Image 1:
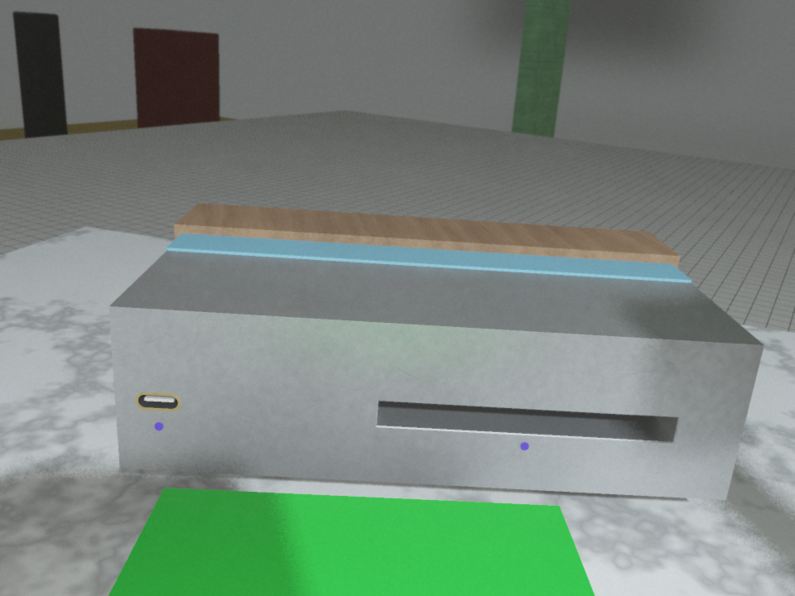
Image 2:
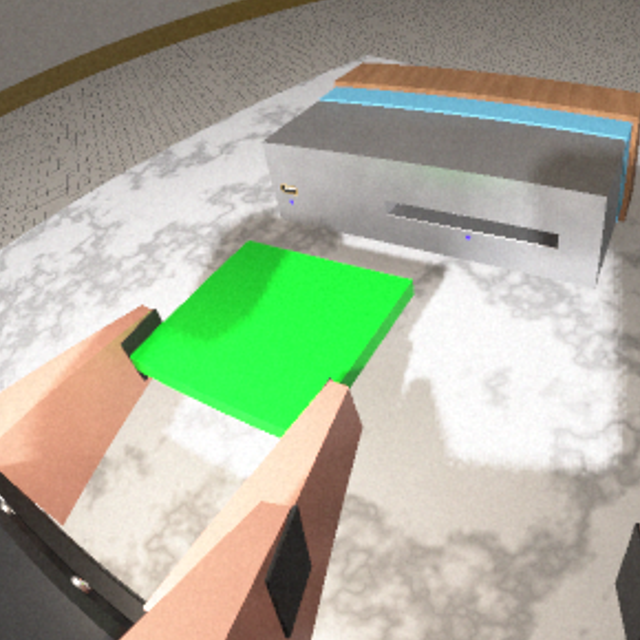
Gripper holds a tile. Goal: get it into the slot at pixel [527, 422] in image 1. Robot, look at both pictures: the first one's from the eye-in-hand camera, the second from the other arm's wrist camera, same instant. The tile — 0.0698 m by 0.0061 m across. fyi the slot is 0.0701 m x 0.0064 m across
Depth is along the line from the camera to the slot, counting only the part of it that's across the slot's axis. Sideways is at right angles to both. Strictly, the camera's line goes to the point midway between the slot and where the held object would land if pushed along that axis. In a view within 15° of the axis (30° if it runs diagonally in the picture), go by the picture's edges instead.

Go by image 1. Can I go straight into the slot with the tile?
No. Move the tile 35.4 mm right and 10.8 mm away from the camera. Then guide it straight in.

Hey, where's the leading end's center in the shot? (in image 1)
[363, 511]

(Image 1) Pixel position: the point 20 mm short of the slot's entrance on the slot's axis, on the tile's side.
[543, 469]

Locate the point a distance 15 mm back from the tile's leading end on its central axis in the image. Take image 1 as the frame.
[360, 564]

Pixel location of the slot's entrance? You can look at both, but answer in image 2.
[467, 223]

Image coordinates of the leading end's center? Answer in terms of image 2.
[324, 265]

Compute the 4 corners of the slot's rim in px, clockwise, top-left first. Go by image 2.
[385, 201], [558, 234], [557, 248], [387, 214]

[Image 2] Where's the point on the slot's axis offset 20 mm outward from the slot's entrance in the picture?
[446, 255]

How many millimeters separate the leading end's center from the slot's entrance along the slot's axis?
42.0 mm

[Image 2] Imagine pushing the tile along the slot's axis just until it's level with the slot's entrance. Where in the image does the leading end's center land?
[381, 201]

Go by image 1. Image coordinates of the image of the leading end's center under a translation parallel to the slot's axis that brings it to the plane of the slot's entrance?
[370, 401]
